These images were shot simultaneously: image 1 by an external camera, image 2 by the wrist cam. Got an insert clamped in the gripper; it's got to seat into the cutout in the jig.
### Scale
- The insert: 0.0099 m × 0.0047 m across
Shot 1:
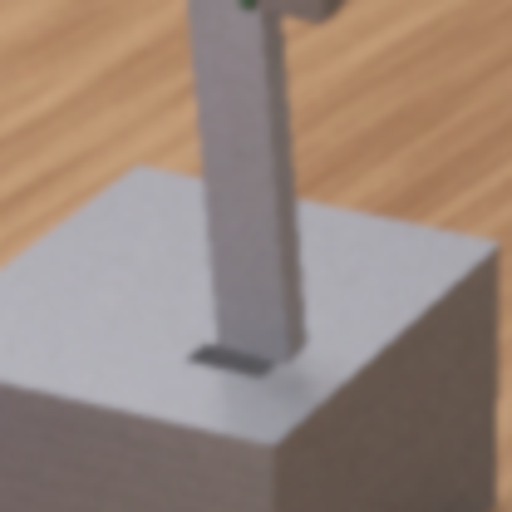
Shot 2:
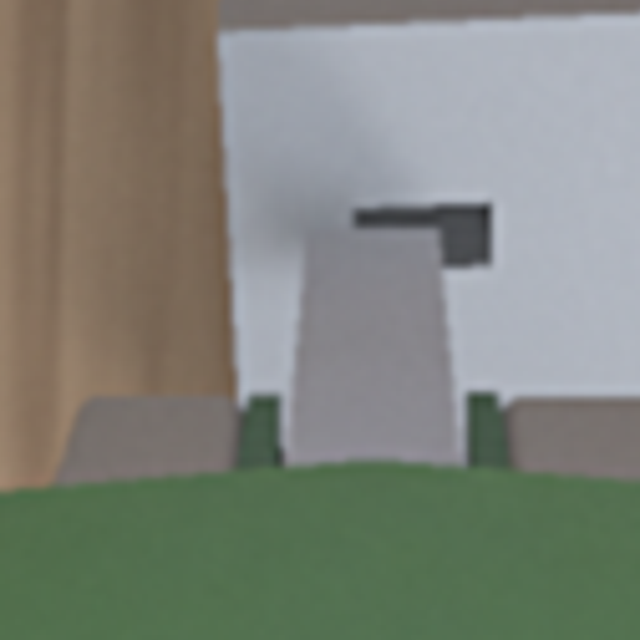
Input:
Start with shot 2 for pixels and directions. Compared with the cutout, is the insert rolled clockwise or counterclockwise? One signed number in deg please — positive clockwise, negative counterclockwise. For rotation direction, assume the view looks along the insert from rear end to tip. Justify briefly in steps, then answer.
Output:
Across its tip, its midline runs from (307, 259) to (438, 259)
Matched to the cutout, that would run from (307, 261) to (438, 257)
So it's rolled about 2° clockwise
Final answer: 2
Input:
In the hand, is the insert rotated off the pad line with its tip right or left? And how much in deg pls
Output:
0°
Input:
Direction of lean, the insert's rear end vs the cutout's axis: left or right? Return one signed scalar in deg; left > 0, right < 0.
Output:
1
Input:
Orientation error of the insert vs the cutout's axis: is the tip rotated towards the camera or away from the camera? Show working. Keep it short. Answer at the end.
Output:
If it were straight, the insert would be seen about 26° from end-on
It's seen about 15° from end-on
Its rear end leans 26 - 15 = 11° towards the camera, so its tip points away from the camera
Final answer: Away
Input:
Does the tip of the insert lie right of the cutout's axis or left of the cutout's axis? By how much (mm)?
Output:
Left, 4.0 mm
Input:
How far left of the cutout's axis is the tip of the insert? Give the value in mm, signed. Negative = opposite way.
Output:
4.0
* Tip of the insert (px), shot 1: (262, 345)
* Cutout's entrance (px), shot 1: (232, 360)
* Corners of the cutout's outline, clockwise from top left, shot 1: (183, 360), (204, 342), (282, 360), (261, 378)
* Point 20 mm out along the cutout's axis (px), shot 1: (230, 211)
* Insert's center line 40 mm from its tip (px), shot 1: (239, 68)
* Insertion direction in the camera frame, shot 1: [-0.02, 0.89, 0.46]
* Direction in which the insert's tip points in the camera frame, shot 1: [0.03, 0.79, 0.61]
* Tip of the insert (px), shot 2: (372, 259)
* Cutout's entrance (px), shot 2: (423, 237)
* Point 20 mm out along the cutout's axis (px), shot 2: (439, 360)
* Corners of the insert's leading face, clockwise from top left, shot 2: (307, 229), (438, 229), (438, 289), (307, 289)
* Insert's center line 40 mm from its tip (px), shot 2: (373, 434)
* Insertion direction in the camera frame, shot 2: [-0.03, -0.36, 0.93]
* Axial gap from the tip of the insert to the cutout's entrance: 2.9 mm
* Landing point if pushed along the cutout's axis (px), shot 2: (371, 243)
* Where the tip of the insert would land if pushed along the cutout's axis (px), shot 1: (262, 366)
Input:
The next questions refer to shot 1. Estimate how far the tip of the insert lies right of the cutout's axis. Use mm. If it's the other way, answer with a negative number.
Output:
3.6
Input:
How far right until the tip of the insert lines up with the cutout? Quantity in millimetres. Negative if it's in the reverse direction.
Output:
-3.6
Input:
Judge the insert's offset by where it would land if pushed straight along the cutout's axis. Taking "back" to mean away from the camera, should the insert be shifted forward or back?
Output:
back
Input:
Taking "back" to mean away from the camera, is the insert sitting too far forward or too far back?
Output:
too far forward
